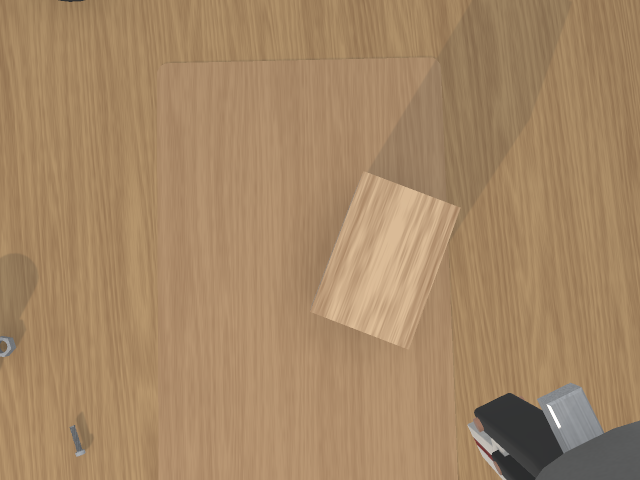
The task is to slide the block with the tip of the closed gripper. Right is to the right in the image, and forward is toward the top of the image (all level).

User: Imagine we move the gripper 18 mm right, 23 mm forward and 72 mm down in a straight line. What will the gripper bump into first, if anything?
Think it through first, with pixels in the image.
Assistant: Path of the gripper's tip: (486, 435) to (478, 354)
Height above the table: 170 mm to 98 mm
Nothing is in the way.
Answer: Nothing
